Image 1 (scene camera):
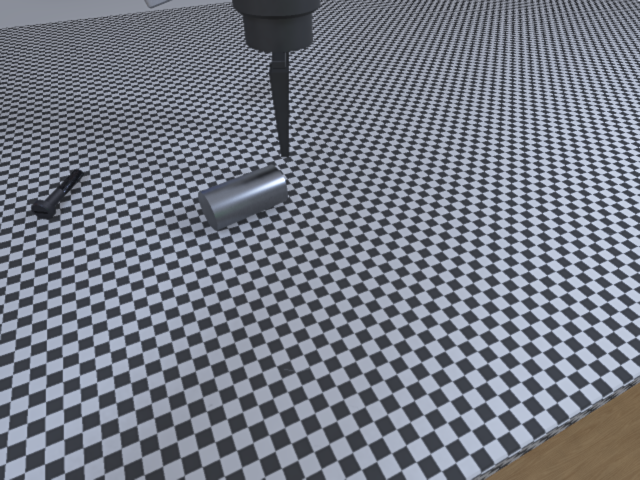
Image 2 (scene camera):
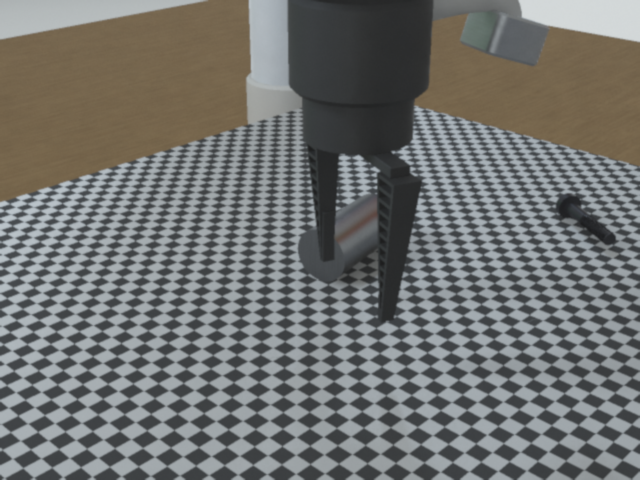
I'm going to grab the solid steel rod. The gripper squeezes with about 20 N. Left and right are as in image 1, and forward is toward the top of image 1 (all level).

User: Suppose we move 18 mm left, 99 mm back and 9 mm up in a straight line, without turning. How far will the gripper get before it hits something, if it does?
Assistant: About 24 mm
